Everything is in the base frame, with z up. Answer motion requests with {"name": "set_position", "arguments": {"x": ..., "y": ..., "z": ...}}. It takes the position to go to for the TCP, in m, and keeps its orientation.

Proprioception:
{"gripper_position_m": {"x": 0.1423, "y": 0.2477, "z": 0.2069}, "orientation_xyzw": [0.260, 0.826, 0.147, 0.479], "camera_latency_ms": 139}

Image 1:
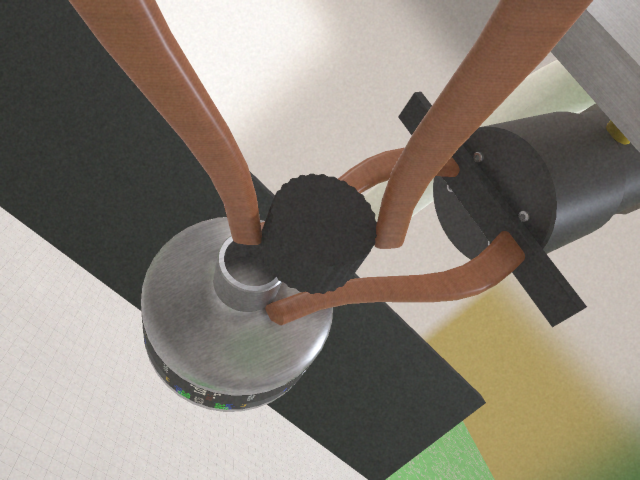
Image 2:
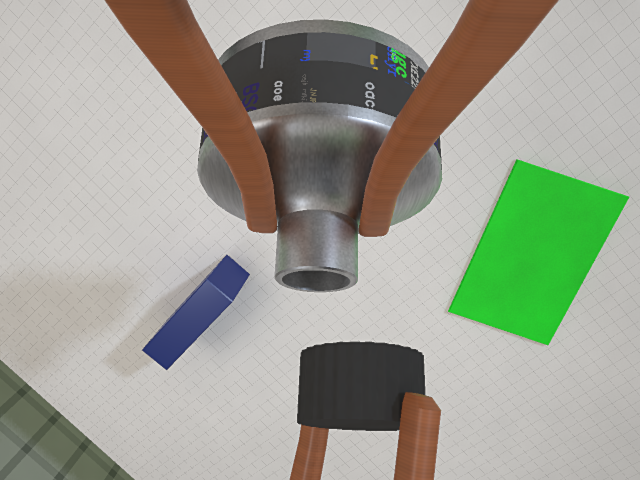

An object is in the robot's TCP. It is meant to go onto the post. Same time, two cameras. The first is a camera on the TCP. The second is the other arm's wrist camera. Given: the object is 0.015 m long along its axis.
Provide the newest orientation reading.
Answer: [0.260, 0.826, 0.147, 0.479]
